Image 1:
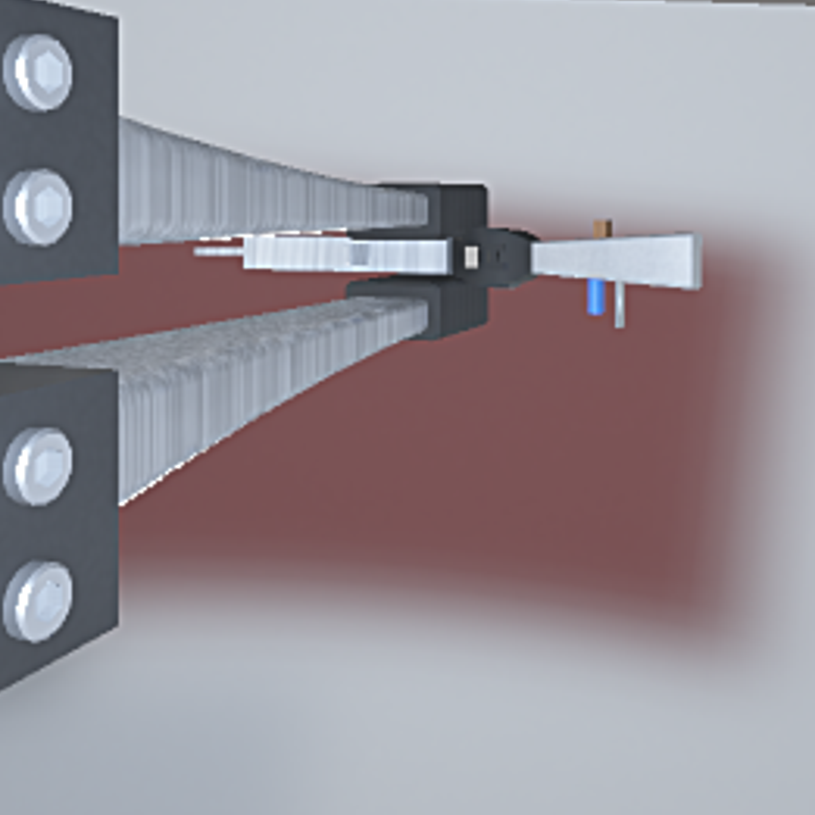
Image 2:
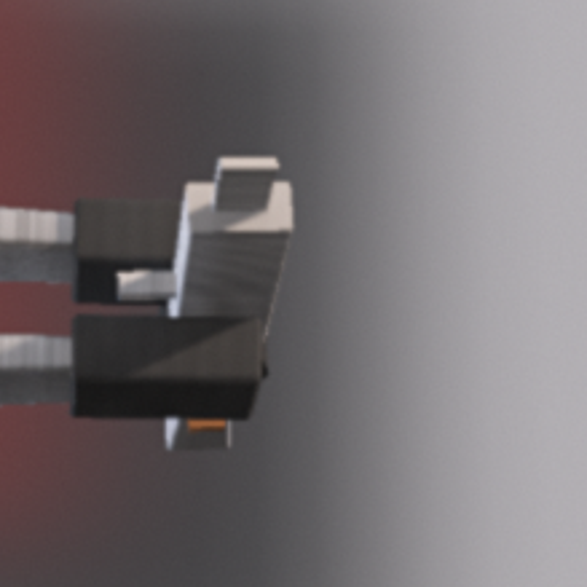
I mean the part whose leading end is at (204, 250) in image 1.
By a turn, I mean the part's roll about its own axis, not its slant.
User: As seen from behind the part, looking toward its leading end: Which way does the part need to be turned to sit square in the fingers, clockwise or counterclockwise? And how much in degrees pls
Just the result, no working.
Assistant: Counterclockwise, 3°
